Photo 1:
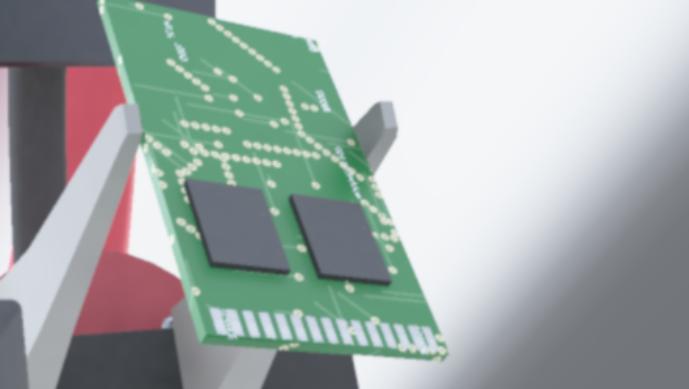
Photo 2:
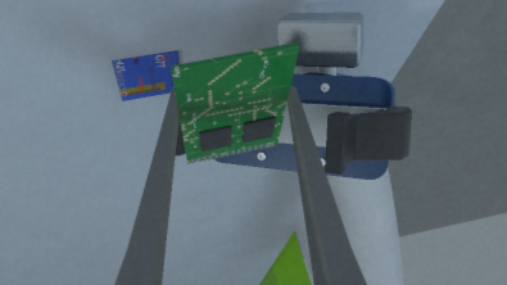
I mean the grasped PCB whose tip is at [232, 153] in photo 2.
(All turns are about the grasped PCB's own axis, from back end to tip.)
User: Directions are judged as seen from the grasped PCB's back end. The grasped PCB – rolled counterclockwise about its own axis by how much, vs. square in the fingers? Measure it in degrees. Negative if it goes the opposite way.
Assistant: 13
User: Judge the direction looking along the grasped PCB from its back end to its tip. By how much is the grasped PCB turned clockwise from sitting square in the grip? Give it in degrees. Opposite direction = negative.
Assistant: -13
